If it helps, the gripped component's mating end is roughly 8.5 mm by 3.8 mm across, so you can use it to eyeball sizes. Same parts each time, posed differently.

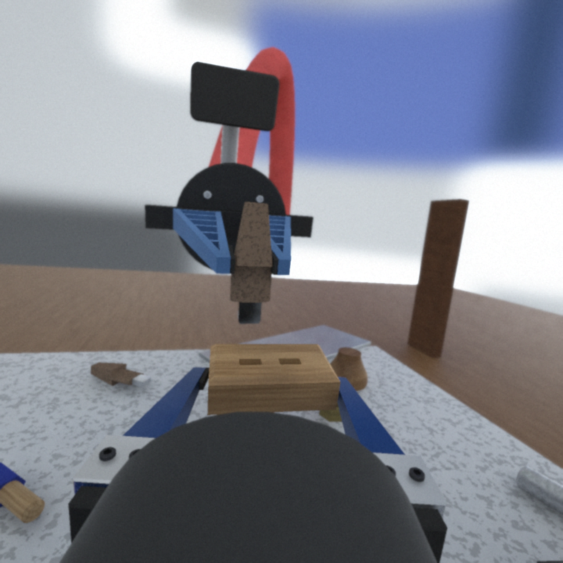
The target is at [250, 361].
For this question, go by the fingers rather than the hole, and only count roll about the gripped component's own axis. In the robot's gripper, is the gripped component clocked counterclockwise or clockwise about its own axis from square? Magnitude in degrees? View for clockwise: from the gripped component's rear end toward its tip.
clockwise, 0.1 degrees

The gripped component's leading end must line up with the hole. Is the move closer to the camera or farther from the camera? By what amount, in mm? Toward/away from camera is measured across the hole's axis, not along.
farther, 9 mm

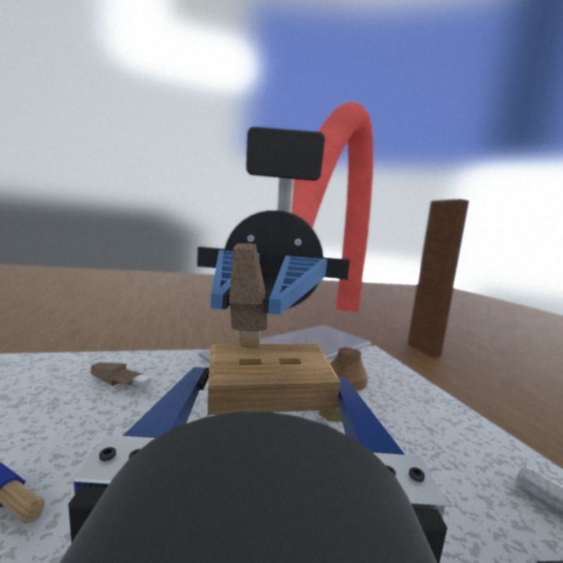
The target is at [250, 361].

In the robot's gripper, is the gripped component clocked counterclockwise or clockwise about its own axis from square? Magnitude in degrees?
counterclockwise, 0.1 degrees

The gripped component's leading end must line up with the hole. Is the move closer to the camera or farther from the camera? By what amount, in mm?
closer, 3 mm

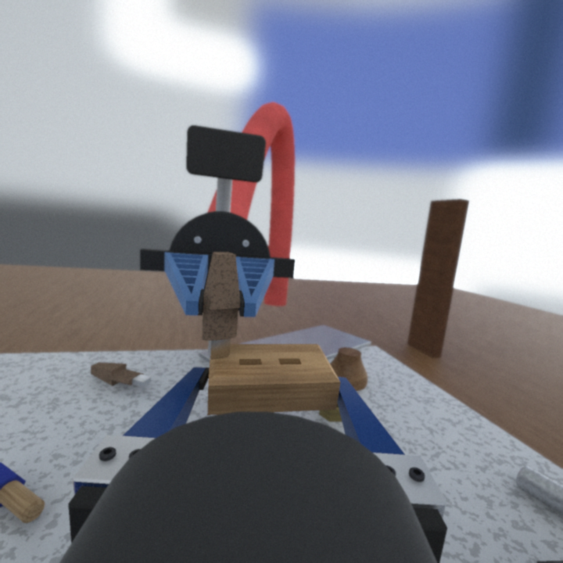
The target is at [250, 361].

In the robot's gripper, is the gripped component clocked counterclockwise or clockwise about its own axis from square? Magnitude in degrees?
counterclockwise, 18.6 degrees

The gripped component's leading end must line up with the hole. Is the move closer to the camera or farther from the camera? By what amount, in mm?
closer, 2 mm
